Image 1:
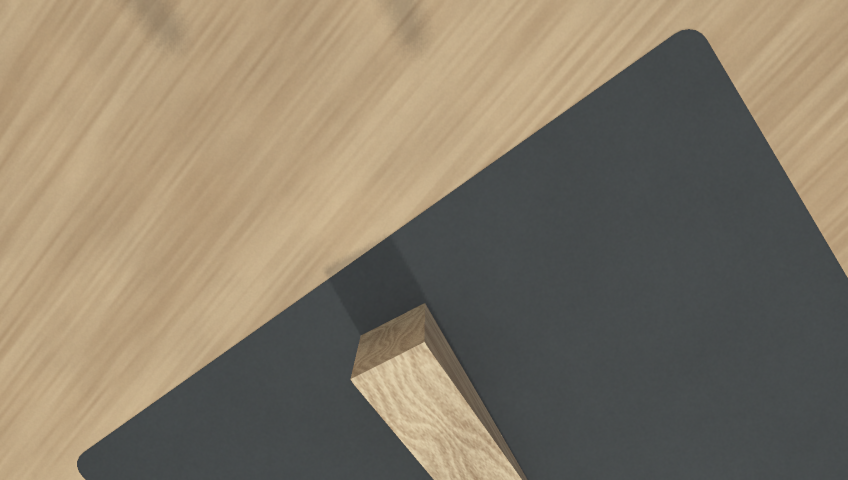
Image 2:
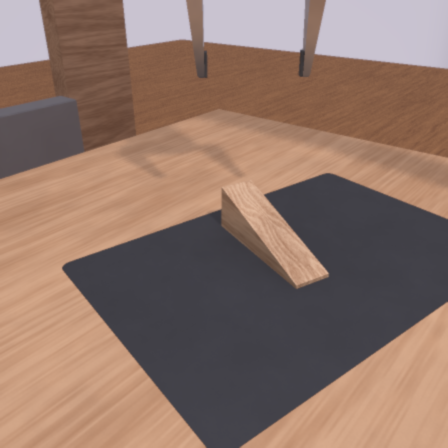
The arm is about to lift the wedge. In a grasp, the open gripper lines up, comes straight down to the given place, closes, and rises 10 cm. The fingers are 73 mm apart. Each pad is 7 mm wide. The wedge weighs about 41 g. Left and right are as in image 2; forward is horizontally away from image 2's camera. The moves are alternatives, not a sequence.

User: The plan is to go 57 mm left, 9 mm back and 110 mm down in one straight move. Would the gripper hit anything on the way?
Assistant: Yes.

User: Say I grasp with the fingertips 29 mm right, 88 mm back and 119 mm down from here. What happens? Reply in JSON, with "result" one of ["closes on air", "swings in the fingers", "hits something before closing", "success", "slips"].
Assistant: {"result": "slips"}

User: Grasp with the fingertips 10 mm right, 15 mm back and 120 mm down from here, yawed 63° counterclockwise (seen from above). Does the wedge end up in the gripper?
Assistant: No

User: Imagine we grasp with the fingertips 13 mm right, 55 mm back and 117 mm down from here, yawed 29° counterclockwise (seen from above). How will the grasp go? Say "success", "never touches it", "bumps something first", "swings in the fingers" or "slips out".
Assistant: success

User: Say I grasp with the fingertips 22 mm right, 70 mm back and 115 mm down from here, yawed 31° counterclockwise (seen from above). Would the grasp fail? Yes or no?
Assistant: No

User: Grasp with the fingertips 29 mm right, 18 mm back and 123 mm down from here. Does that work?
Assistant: No

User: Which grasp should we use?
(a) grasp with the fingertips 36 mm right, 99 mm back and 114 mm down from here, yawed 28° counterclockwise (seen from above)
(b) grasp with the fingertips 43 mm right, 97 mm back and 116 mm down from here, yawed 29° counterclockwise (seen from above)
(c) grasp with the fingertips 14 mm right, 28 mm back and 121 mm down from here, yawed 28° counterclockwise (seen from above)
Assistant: (c)

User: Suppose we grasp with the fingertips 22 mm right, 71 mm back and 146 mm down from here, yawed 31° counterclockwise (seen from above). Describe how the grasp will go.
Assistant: A finger hits the table on the way in.
